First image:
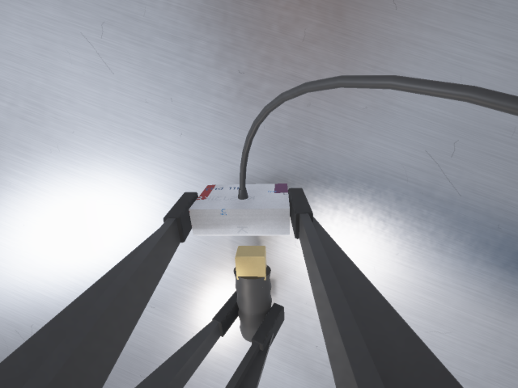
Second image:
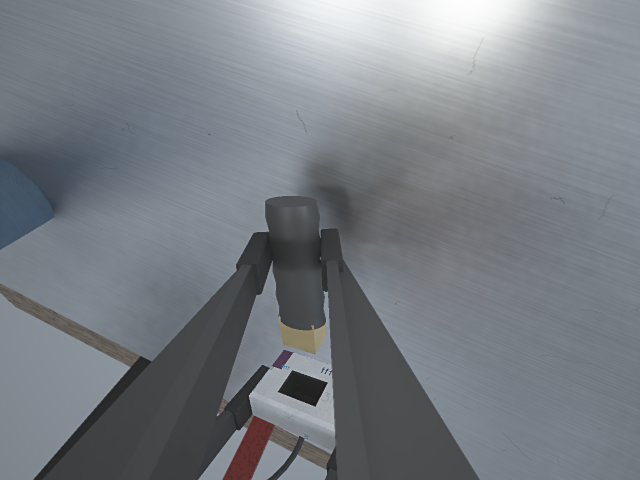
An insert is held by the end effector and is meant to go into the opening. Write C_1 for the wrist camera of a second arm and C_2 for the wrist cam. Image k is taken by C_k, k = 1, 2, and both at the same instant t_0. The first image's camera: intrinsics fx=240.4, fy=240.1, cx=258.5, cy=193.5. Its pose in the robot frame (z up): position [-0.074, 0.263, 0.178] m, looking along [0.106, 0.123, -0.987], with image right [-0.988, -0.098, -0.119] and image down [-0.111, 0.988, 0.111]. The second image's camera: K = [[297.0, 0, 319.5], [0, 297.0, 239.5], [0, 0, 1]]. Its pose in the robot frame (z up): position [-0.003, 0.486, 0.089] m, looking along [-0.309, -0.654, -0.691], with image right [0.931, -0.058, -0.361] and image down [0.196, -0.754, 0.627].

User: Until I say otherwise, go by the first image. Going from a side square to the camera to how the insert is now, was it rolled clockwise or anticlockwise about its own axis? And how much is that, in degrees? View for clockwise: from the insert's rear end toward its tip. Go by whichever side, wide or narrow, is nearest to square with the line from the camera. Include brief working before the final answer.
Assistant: Across its tip, its midline runs from (236, 250) to (264, 251)
Square to the camera, that would run from (236, 252) to (264, 249)
So it's rolled about 9° anticlockwise
=> Anticlockwise, 9°

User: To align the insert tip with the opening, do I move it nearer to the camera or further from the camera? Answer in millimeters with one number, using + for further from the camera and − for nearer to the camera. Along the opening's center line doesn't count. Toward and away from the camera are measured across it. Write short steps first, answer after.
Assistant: The first image: tip at (250, 251), opening at (245, 223)
The second image: tip at (304, 341), opening at (303, 387)
Let g be the gap along the axis, d the offset away from the first image's camera, and s the offset to the right in the first image
s ≈ 2.4 mm
In the first image it looks 20.1 mm out along the axis: 0.87 g - 0.49 d = 20.1
In the second image it looks 23.7 mm out along the axis: 0.65 g + 0.56 d + 0.51 s = 23.7
Solving: g = 27.6 mm, d = 8.1 mm
=> -8.1

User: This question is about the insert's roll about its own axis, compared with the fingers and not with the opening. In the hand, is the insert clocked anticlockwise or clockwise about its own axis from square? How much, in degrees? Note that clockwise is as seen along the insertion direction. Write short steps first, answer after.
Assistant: Across its tip, its midline runs from (236, 250) to (264, 251)
Square in the fingers, that would run from (239, 247) to (262, 254)
So it's rolled about 25° clockwise
=> Clockwise, 25°
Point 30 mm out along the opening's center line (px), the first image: (248, 260)
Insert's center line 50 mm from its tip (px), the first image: (254, 302)
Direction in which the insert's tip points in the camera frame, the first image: [-0.05, -0.92, -0.38]
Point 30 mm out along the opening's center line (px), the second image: (298, 348)
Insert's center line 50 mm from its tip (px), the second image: (297, 267)
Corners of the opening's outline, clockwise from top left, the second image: (292, 371), (325, 383), (314, 404), (279, 391)
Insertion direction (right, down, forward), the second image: [0.06, 0.92, 0.40]
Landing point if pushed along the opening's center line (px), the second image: (307, 376)
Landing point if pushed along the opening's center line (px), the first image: (248, 217)
